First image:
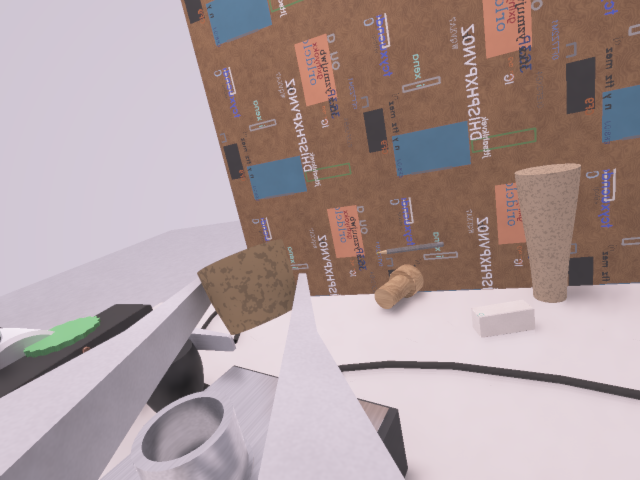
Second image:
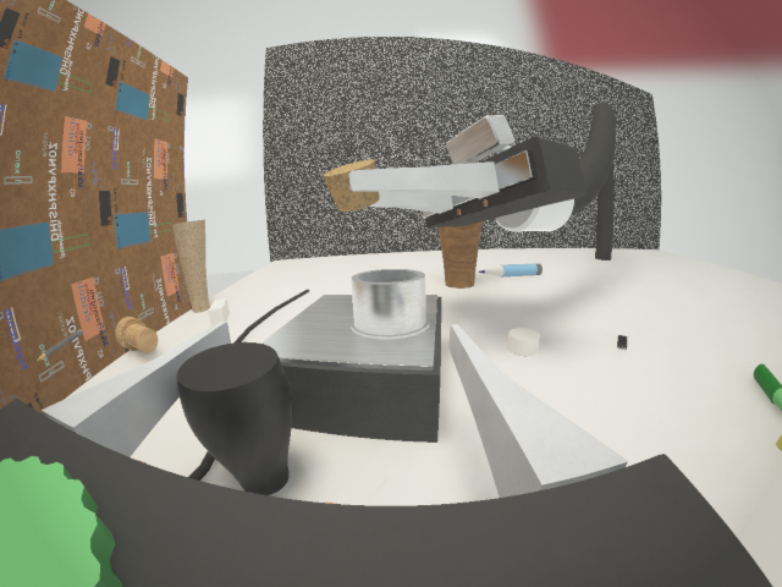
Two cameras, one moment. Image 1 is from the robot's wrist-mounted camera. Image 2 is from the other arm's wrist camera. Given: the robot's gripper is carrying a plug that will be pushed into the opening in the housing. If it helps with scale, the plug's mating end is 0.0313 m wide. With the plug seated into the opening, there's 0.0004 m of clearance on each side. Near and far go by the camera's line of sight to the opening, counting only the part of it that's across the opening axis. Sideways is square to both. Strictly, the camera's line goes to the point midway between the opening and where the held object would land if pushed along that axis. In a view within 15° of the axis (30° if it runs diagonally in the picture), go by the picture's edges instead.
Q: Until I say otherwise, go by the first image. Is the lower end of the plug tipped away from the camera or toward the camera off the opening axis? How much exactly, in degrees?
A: toward, 21 degrees

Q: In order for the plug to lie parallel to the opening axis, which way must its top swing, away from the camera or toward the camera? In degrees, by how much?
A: toward, 21 degrees

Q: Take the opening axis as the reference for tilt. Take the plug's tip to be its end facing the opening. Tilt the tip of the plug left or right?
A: Left

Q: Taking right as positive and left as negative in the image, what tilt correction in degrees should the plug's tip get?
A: -3°
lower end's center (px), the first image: (266, 318)
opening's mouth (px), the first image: (184, 425)
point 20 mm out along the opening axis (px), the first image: (168, 384)
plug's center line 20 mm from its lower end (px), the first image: (245, 268)
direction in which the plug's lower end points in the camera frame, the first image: [0.39, 0.92, -0.06]
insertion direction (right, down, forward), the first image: [0.20, 0.95, 0.25]
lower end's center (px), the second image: (359, 203)
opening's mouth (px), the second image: (388, 275)
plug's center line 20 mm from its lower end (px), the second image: (350, 174)
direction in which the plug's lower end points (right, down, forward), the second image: [0.23, 0.81, 0.54]
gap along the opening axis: 40 mm
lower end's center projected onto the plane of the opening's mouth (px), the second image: (362, 264)
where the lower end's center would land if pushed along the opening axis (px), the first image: (290, 407)
